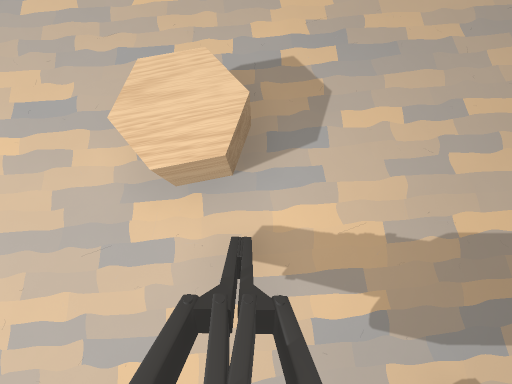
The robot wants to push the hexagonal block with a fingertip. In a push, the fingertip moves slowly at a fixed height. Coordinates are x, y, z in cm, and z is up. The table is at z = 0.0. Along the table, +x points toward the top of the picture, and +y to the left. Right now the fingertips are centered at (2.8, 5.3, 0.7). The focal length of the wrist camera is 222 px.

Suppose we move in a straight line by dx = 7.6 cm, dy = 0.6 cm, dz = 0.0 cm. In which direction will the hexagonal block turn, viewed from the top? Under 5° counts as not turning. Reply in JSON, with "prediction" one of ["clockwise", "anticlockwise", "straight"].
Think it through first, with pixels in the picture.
The push goes from (241, 247) to (235, 143).
In the picture, it goes mostly up.
The center of mass is at (189, 122). Projected to the push's height, it's at (194, 131).
The push's line passes right of the center of mass.
Pushing up, right of the center of mass, turns it counterclockwise.
Answer: {"prediction": "anticlockwise"}
